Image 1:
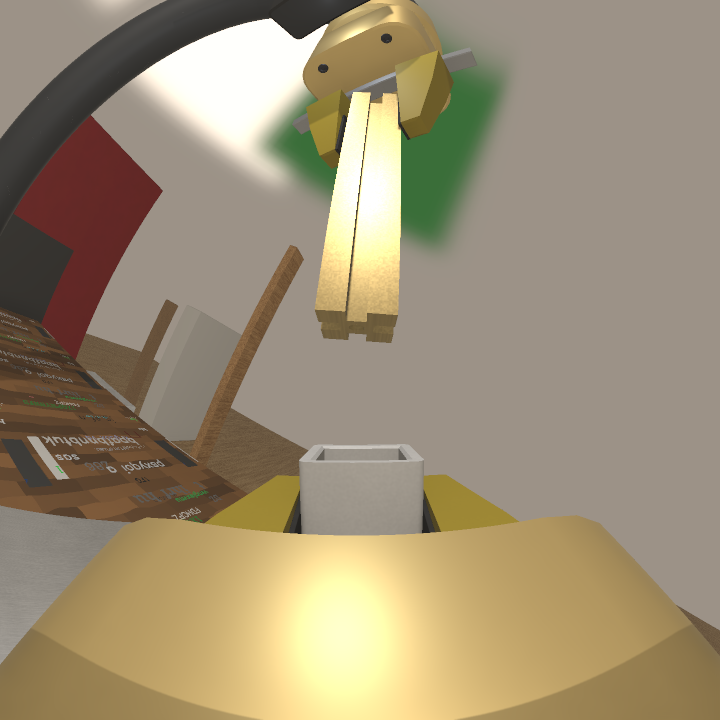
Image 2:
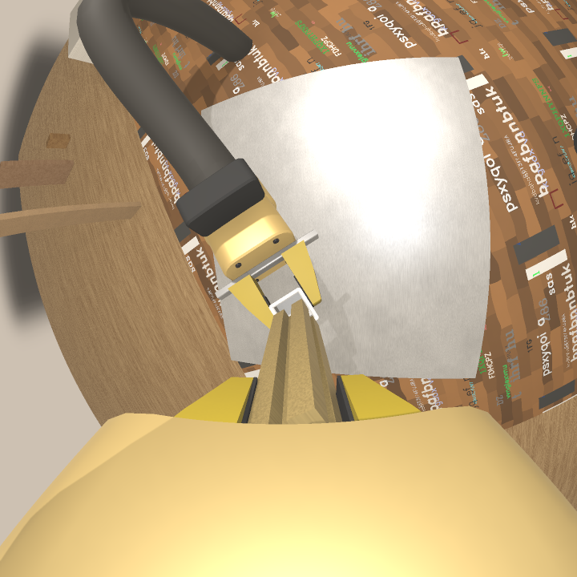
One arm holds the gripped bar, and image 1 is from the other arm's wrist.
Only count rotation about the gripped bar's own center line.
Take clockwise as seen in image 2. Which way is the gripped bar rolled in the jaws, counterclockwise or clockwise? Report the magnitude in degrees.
30 degrees counterclockwise
